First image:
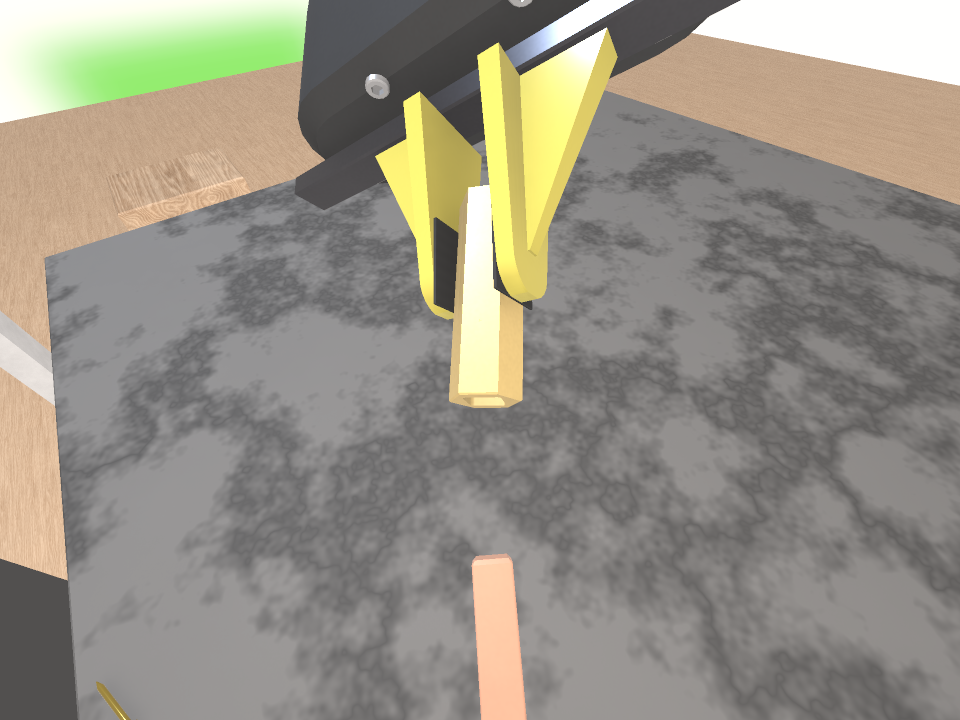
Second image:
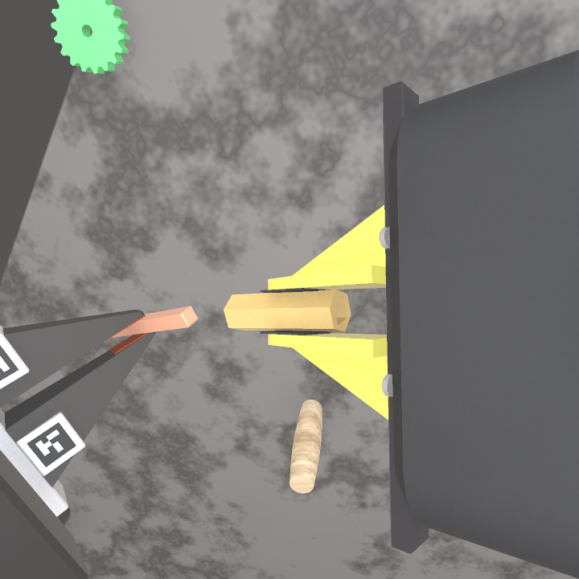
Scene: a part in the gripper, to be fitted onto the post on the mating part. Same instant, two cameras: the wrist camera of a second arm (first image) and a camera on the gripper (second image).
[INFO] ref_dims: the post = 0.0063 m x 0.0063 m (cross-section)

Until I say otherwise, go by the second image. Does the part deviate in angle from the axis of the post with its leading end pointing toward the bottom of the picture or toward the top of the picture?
Up
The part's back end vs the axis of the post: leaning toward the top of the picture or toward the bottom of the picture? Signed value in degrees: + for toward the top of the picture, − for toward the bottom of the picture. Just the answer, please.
-5.7
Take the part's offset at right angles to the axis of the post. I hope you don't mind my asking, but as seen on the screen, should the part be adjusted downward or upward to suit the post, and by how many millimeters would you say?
Upward, 1.2 mm
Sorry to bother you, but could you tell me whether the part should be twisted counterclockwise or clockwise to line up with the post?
Counterclockwise
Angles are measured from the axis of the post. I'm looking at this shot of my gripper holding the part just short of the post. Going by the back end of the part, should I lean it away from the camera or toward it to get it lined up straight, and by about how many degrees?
Toward the camera, 2.4°
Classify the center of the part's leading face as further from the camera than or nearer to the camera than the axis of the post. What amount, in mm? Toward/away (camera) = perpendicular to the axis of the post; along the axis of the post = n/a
0.3 mm nearer
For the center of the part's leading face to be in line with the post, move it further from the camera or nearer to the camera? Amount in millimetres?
0.3 mm further
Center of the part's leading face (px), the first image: (484, 401)
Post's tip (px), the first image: (491, 556)
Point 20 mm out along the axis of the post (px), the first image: (482, 432)
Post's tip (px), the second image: (190, 316)
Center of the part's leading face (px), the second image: (236, 312)
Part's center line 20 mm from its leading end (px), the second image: (281, 311)
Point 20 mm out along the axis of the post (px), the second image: (225, 310)
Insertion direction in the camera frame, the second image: [-0.78, 0.14, 0.61]
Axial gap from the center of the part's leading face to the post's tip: 25.3 mm
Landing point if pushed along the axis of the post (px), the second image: (190, 319)
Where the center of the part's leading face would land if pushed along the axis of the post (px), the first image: (497, 557)
